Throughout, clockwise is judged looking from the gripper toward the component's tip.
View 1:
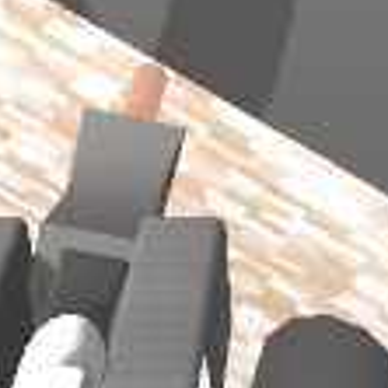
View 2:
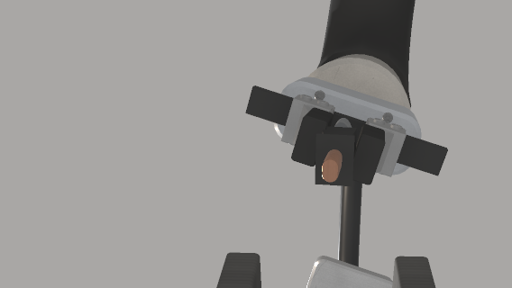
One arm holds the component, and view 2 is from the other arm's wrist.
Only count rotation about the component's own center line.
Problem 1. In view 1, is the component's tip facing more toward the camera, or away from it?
away

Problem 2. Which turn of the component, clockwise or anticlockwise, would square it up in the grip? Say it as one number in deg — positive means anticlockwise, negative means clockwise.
+15.3
